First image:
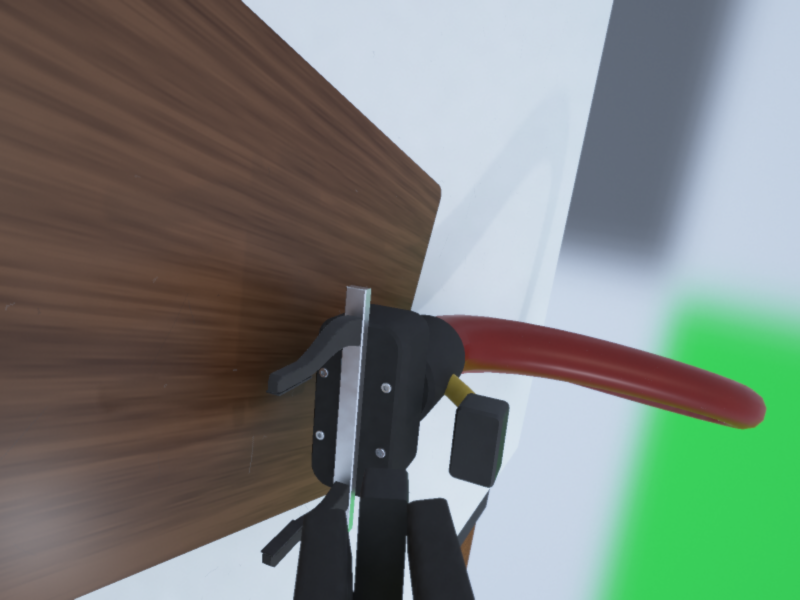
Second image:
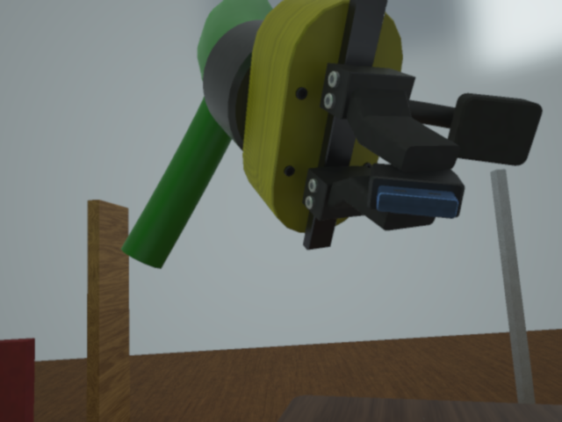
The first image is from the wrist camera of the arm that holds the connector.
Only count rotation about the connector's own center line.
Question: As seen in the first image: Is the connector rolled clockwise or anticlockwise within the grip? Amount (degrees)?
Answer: 8 degrees clockwise
